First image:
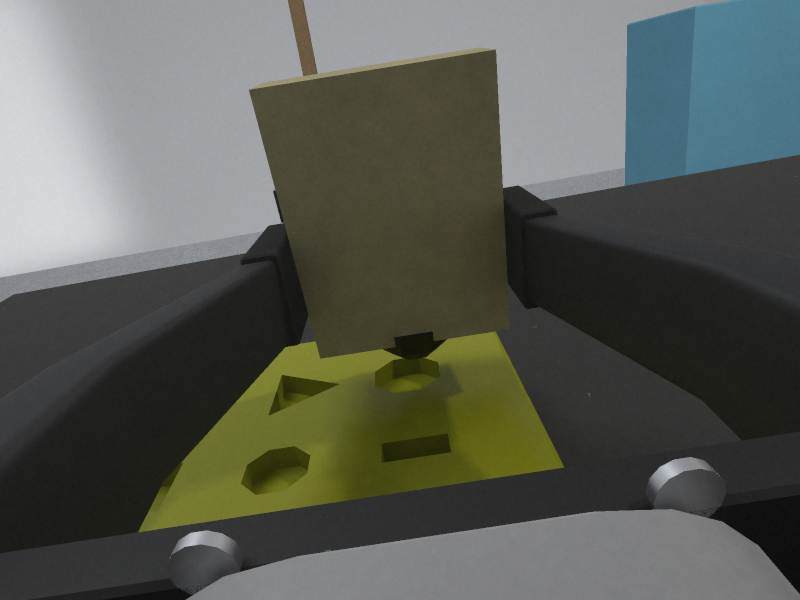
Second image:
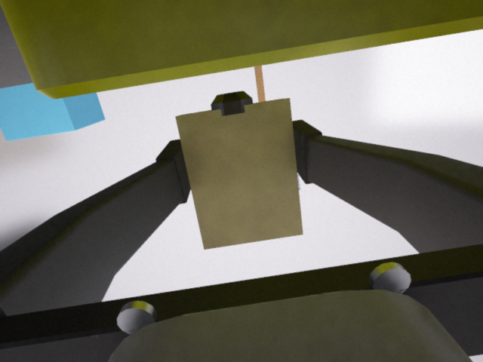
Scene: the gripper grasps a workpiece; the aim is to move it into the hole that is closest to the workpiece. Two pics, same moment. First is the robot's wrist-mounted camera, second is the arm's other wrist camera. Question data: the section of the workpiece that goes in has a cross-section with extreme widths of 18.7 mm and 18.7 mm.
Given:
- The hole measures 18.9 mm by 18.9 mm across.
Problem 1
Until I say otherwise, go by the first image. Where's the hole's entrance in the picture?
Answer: (407, 373)
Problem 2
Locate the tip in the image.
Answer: (415, 346)
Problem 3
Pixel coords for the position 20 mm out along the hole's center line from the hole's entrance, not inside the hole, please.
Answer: (396, 311)
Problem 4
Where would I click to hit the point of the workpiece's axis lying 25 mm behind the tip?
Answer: (402, 265)
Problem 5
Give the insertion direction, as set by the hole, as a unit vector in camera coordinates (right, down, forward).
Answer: [0.15, 0.91, 0.38]
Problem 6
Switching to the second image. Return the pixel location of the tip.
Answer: (230, 93)
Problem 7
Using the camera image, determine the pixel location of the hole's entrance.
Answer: (234, 70)
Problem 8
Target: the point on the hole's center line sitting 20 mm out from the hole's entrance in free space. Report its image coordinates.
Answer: (241, 115)
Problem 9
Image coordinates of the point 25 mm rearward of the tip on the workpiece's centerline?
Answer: (238, 147)
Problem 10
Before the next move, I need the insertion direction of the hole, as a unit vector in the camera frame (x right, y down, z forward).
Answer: [-0.15, -0.91, -0.38]
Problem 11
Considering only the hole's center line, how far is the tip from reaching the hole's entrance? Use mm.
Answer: 9.2 mm
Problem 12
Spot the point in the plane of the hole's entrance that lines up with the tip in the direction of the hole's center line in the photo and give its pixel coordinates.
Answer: (226, 71)
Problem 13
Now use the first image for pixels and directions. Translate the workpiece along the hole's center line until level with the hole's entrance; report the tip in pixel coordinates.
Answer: (419, 374)
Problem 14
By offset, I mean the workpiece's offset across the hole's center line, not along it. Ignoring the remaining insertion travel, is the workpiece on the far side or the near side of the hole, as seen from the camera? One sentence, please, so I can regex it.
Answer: It is on the near side.
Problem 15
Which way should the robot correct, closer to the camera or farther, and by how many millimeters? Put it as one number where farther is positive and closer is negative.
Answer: +1.9 mm
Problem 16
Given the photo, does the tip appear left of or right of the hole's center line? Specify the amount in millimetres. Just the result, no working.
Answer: 3.5 mm right
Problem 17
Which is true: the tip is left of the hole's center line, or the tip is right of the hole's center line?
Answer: Right
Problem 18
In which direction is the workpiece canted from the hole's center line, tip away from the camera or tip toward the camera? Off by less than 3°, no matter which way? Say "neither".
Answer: Away
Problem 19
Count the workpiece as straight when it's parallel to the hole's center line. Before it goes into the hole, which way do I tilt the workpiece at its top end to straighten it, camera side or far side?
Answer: Far side
